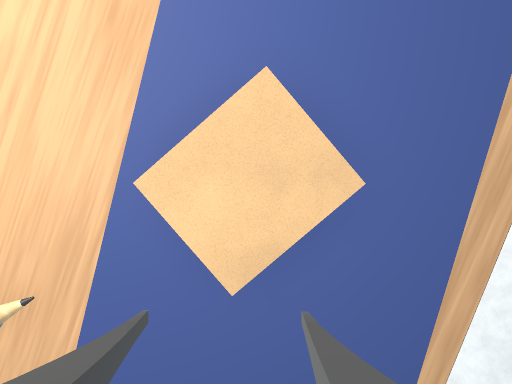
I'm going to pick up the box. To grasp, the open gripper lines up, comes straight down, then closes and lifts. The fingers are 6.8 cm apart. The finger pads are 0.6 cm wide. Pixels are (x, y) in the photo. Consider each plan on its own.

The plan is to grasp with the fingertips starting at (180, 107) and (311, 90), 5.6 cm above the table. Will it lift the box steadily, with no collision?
No.

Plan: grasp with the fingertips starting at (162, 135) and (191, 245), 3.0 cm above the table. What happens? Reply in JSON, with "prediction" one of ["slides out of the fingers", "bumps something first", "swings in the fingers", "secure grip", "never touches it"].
{"prediction": "slides out of the fingers"}
